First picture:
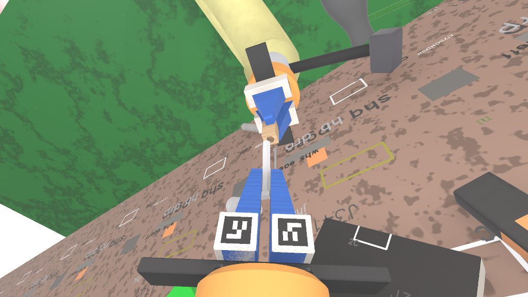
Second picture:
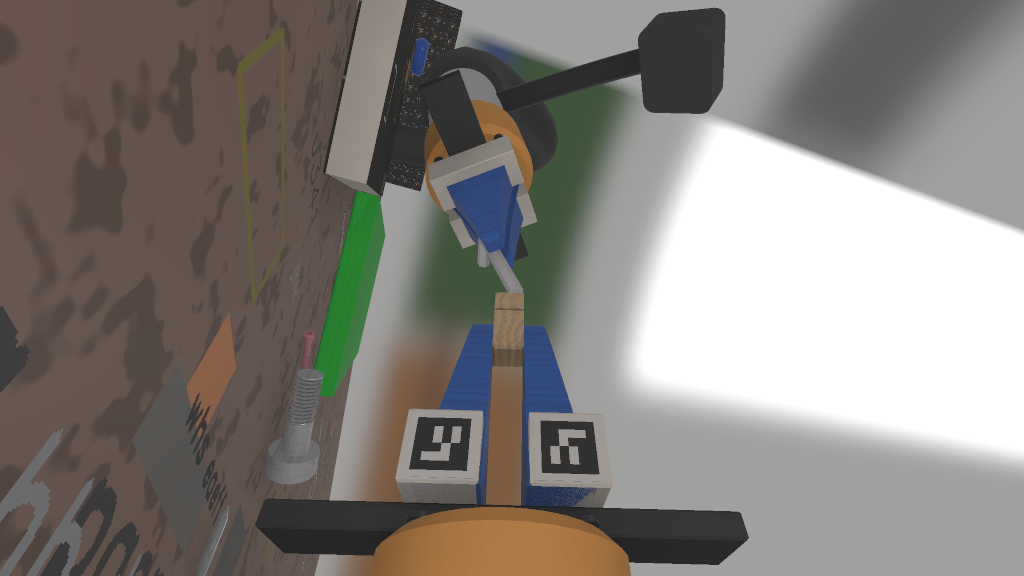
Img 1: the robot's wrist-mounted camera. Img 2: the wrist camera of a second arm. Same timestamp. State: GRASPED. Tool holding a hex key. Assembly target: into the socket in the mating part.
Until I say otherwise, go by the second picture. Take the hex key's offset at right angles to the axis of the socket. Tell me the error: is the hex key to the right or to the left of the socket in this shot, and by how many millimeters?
To the right, 2.6 millimeters

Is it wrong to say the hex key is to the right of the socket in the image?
No

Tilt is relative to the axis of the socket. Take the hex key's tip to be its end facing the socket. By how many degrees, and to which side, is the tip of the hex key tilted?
21° to the right

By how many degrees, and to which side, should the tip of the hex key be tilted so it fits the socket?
21° to the left

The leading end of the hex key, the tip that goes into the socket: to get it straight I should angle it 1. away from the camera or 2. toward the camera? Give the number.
1

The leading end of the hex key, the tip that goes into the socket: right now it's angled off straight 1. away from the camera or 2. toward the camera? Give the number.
2

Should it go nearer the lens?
Yes
